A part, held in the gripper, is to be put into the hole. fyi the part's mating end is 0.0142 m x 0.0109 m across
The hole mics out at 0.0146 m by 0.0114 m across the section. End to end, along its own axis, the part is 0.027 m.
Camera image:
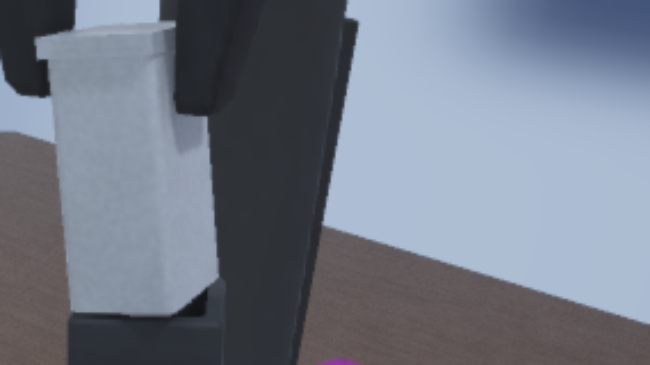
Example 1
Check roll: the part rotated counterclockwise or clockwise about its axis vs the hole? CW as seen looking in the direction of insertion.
clockwise

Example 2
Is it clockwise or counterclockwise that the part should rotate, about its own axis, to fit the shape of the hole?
counterclockwise

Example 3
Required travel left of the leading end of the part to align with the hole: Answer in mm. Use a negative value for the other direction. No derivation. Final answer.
-0.4

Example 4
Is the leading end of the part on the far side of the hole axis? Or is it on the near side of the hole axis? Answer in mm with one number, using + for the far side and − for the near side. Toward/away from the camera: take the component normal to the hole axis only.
-2.5

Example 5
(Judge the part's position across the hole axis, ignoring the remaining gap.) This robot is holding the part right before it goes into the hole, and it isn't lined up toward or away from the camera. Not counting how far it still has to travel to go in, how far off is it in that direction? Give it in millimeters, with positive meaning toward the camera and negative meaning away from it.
+2.5 mm

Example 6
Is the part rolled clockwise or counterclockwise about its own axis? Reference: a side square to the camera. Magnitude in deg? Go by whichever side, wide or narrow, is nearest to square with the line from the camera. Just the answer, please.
23 degrees clockwise

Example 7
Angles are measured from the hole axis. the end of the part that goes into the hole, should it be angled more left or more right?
left

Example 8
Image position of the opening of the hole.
(151, 296)

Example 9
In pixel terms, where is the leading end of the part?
(147, 295)

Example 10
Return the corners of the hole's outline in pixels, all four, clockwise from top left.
(102, 276), (209, 279), (205, 317), (86, 314)

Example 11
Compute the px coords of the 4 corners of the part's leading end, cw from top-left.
(67, 314), (124, 276), (221, 277), (174, 317)

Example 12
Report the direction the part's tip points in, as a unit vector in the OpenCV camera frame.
[0.06, 0.98, 0.18]

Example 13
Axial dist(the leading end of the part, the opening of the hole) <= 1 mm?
yes

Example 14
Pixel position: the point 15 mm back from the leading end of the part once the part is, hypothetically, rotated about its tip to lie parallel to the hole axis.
(149, 146)

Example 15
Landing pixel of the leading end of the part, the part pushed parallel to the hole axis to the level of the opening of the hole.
(147, 302)

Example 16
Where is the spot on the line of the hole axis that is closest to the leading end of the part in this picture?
(151, 289)
